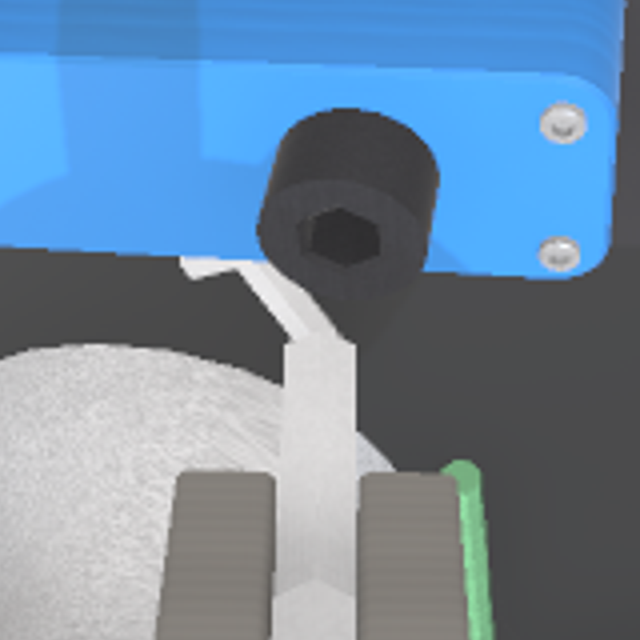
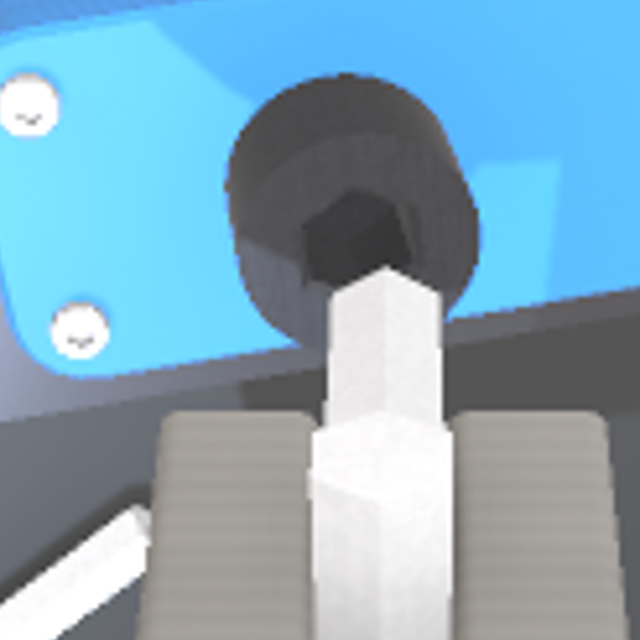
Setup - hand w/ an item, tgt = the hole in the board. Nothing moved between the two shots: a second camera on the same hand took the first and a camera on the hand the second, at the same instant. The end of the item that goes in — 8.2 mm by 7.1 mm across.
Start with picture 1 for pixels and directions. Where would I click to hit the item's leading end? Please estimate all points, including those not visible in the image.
(320, 354)
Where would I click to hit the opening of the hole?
(341, 242)
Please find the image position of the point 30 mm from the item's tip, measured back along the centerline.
(315, 618)
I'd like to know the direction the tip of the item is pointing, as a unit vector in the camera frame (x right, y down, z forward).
[0.00, -0.75, 0.66]
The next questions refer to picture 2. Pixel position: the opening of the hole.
(360, 248)
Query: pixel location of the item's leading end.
(385, 317)
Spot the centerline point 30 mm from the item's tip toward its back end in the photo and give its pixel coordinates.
(383, 597)
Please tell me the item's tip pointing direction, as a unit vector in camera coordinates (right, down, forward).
[0.00, -0.59, 0.81]
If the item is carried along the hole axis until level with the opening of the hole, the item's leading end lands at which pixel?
(357, 224)
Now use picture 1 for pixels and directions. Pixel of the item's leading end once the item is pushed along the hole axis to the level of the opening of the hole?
(343, 255)
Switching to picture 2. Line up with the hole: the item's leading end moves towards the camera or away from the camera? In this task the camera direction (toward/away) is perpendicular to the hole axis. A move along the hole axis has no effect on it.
away
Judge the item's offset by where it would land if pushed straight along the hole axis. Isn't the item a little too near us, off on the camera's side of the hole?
Yes
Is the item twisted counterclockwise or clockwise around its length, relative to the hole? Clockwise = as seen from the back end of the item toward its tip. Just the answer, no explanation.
clockwise
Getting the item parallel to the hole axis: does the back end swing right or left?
right
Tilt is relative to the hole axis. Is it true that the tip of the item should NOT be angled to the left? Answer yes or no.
no
